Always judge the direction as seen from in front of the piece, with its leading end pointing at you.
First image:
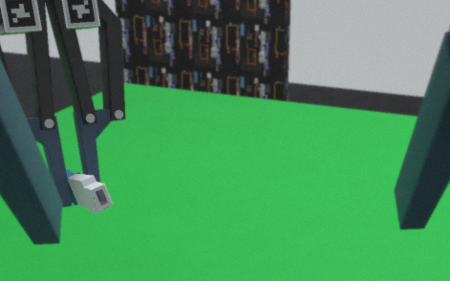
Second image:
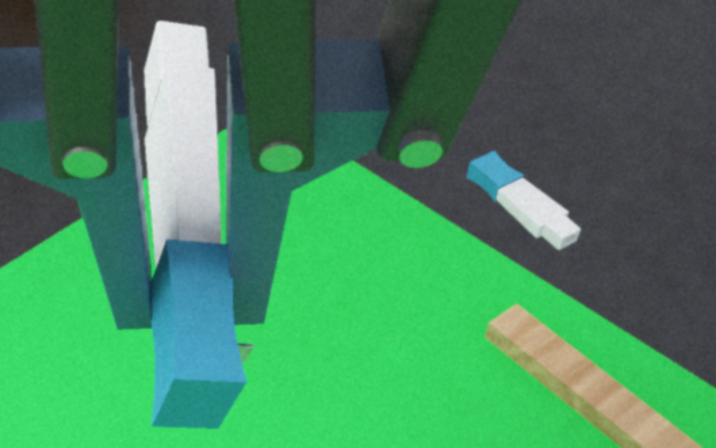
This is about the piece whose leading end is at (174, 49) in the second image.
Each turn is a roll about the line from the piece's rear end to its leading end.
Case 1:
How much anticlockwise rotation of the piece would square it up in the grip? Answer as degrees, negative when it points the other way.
-14

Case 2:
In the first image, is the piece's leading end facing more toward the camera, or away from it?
toward
